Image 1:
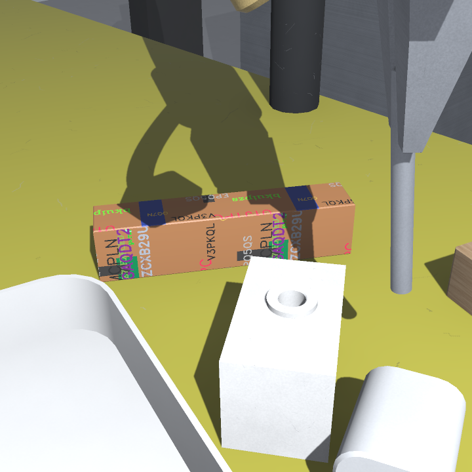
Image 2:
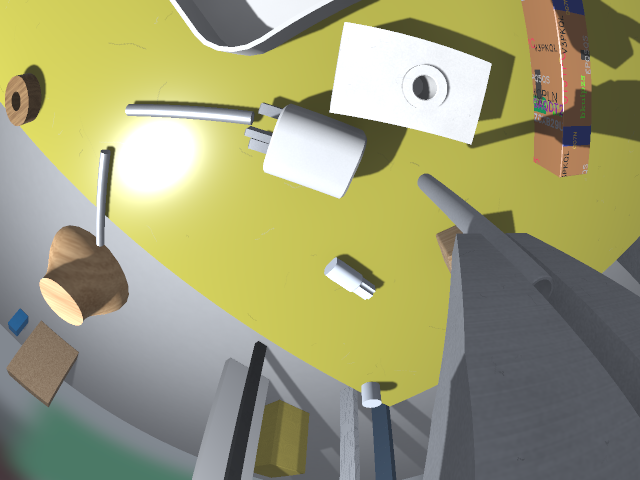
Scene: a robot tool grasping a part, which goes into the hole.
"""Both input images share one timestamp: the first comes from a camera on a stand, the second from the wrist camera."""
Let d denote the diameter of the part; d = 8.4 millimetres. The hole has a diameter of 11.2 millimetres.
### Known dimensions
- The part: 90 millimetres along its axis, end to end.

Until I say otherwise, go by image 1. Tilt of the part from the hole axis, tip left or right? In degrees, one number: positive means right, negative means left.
6

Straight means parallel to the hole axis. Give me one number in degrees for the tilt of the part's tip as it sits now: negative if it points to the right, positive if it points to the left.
-6°

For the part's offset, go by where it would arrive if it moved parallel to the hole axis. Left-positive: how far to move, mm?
42.4 mm

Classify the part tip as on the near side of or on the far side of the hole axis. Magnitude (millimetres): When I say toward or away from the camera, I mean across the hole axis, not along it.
10.8 mm to the far side

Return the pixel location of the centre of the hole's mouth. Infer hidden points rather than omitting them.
(292, 297)

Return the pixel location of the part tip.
(401, 288)

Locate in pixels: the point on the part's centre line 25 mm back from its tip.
(401, 235)

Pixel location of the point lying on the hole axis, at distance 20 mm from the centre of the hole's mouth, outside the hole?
(293, 255)

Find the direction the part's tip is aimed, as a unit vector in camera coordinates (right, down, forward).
[0.12, 0.84, 0.52]

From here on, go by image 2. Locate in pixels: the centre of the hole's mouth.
(425, 87)

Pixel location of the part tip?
(425, 182)

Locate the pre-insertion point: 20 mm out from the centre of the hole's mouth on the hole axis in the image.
(441, 90)

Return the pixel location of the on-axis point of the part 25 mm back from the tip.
(443, 197)

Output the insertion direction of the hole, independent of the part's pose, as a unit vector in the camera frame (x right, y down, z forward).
[0.04, -0.52, 0.85]

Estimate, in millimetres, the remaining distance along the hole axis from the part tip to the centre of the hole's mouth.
2.6 mm

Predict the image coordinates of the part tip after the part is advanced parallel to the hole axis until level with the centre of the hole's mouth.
(424, 180)

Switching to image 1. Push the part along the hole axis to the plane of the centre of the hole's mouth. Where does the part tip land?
(400, 293)

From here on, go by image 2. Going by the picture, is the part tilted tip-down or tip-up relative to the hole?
tip-down

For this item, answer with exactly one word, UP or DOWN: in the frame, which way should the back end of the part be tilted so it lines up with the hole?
DOWN

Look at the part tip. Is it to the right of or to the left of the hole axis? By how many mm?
4.2 mm right

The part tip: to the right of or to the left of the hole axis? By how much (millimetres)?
4.2 mm right
